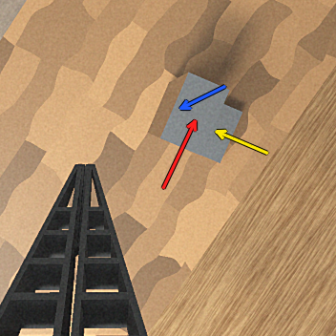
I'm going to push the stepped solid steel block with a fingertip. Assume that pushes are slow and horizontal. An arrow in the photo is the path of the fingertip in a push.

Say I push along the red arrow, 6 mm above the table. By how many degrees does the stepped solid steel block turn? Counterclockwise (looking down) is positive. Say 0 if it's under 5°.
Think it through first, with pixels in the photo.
The push goes from (163, 187) to (194, 121).
In the photo, it goes mostly up.
The center of mass is at (187, 116). Projected to the push's height, it's at (180, 116).
The push's line passes right of the center of mass.
Pushing up, right of the center of mass, turns it counterclockwise.
Answer: 33
